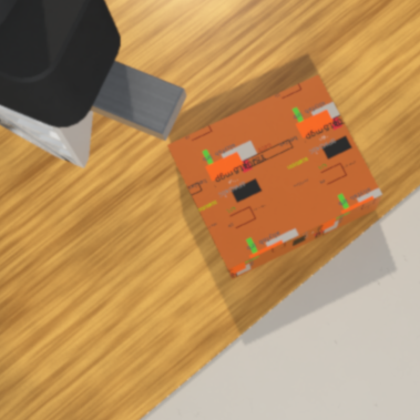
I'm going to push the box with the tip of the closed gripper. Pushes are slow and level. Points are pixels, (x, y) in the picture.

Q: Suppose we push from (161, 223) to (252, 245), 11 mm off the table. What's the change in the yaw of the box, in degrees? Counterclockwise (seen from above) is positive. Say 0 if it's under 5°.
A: 26
